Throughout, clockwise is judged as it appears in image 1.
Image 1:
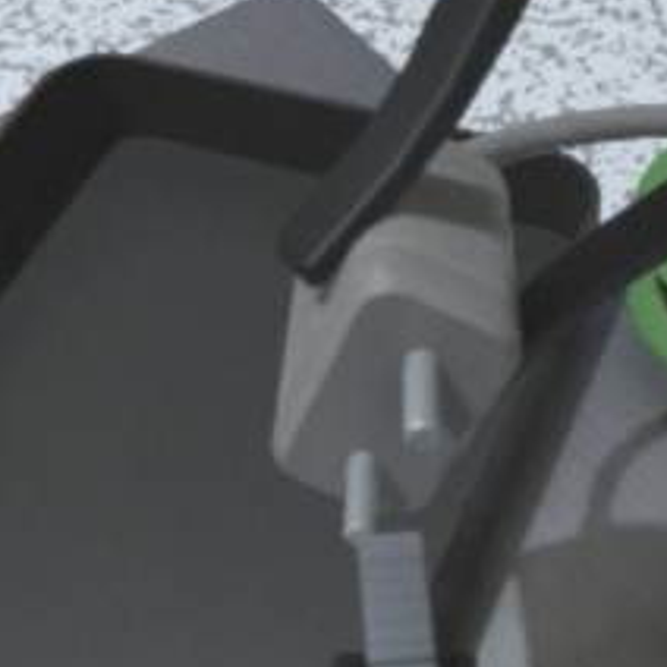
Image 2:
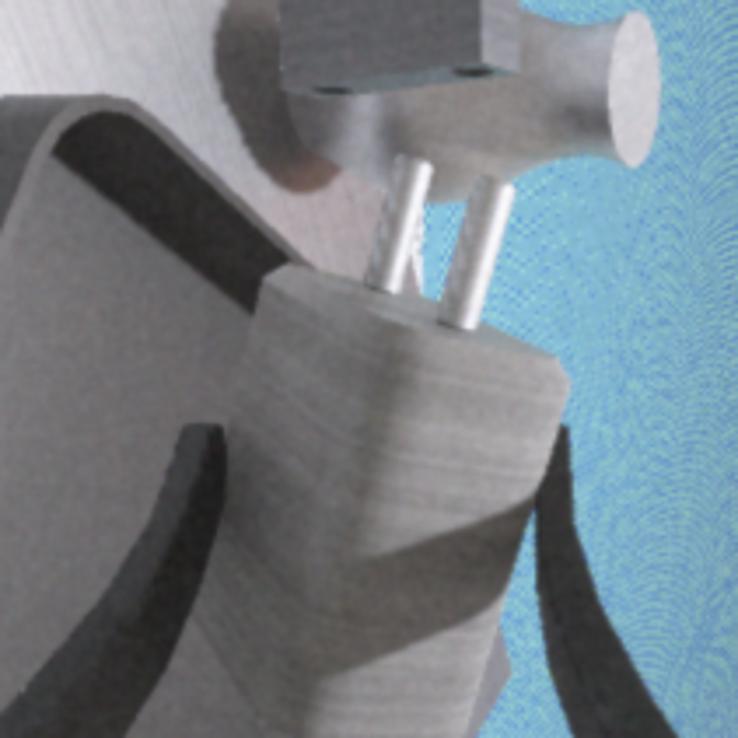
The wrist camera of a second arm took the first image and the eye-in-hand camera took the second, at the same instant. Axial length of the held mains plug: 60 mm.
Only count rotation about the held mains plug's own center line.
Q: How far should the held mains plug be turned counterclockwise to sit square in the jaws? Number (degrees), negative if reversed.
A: -31

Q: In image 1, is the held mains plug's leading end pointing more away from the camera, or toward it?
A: Toward

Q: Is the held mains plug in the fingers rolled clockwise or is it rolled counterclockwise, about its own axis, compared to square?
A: Counterclockwise
